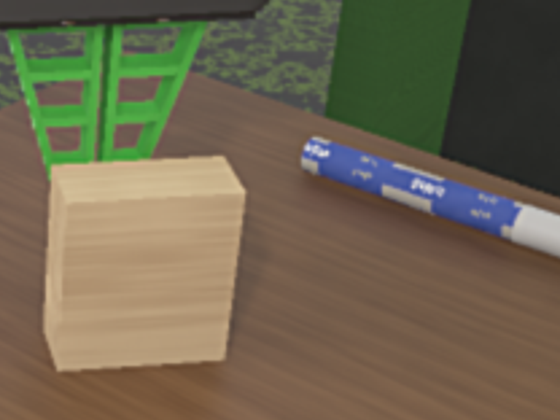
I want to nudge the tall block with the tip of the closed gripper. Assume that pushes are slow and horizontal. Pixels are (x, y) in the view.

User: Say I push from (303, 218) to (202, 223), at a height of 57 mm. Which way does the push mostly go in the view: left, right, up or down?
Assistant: left

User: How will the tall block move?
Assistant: It slides, and turns clockwise by about 5° (seen from above).
